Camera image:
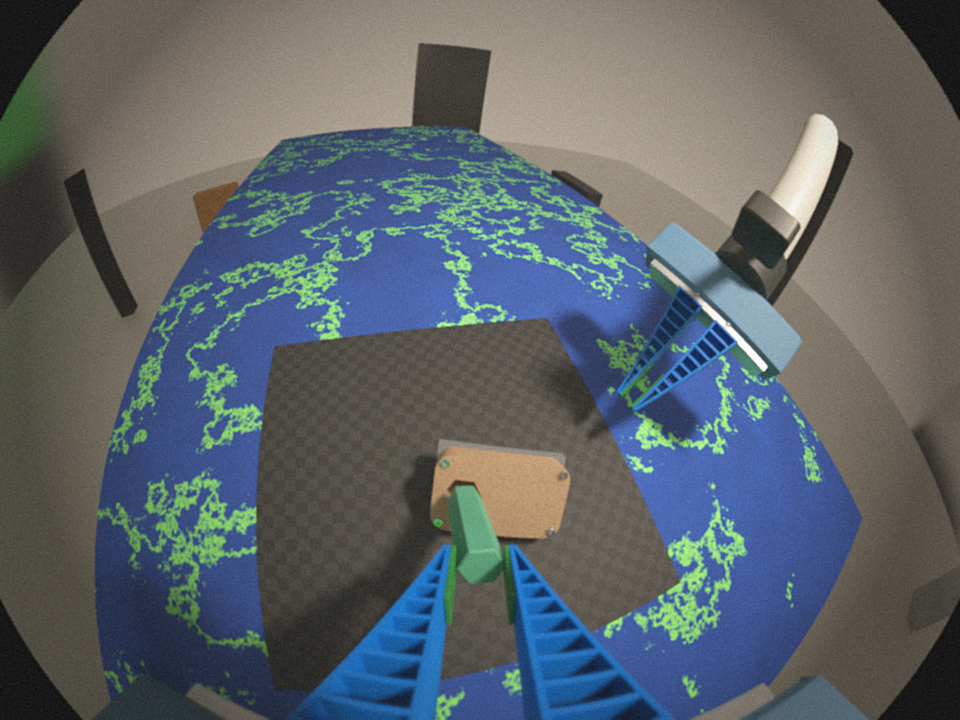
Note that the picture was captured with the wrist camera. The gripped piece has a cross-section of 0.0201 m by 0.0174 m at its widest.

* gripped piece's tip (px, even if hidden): (464, 499)
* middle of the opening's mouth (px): (462, 495)
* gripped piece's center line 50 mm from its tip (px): (475, 544)
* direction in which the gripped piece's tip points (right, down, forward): [-0.14, -0.02, 0.99]
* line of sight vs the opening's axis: 24°
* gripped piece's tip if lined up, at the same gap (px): (462, 501)
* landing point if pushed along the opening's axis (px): (464, 494)
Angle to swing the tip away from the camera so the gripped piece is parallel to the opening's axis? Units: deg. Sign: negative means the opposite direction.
1
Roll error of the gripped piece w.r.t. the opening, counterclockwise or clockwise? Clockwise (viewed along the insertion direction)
counterclockwise
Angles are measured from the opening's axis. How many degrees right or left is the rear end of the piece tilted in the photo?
6° right.
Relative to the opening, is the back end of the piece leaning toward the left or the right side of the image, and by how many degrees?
Toward the right side, 6 degrees
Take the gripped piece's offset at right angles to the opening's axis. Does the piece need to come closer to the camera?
No.
